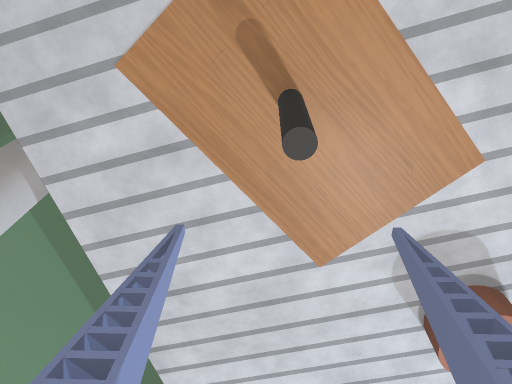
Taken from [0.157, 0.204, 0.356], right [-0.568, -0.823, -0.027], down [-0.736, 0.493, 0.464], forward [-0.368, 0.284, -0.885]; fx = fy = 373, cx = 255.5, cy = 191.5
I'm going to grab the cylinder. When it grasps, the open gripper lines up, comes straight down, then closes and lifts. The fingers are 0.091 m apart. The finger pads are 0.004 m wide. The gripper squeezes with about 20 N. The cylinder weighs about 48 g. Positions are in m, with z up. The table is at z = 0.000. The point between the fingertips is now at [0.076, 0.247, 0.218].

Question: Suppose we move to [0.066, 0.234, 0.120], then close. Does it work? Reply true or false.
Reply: false

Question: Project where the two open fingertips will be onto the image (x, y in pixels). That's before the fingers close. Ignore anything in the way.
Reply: [238, 149] and [374, 150]

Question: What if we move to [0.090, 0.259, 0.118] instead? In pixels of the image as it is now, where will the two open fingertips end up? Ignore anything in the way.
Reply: [187, 141] and [322, 142]

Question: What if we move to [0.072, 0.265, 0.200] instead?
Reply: [170, 230] and [352, 233]
